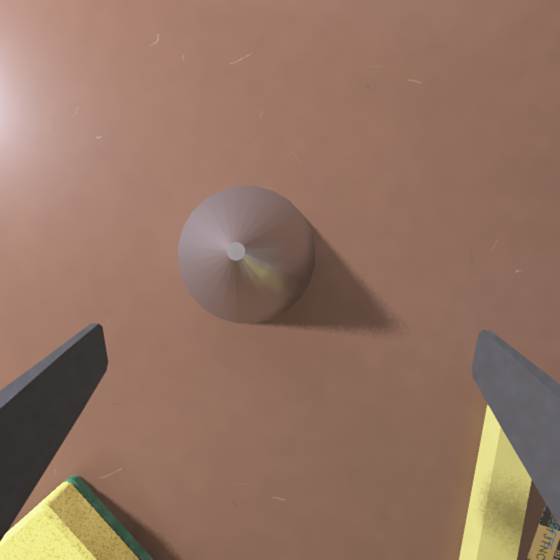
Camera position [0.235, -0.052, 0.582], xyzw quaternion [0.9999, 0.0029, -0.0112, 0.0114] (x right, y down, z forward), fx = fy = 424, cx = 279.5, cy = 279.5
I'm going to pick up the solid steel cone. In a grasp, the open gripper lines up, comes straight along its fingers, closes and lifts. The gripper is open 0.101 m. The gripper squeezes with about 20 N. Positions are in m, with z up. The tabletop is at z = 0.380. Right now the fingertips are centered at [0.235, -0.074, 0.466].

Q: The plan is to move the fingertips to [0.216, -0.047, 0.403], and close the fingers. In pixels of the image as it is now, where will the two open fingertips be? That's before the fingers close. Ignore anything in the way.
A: [127, 256] and [366, 259]

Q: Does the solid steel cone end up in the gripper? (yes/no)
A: no

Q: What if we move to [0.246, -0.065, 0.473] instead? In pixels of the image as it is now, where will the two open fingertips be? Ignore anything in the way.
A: [136, 316] and [531, 323]

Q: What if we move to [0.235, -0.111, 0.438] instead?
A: [142, 438] and [436, 445]
